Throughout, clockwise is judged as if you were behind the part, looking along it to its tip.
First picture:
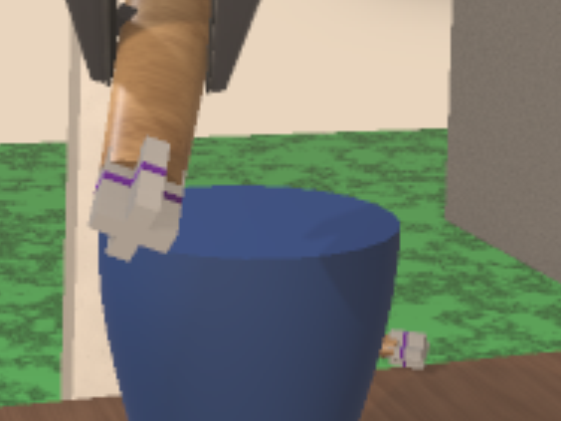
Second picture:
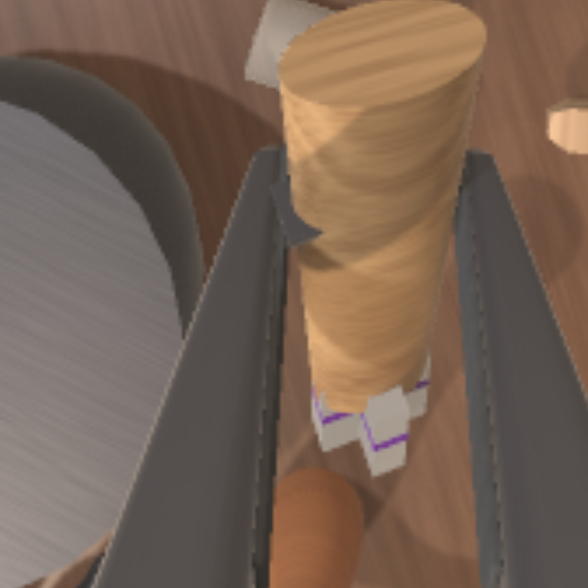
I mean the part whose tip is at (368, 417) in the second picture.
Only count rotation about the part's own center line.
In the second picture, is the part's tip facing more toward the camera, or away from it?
Away
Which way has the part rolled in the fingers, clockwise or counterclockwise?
Counterclockwise
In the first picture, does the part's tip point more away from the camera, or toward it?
Toward
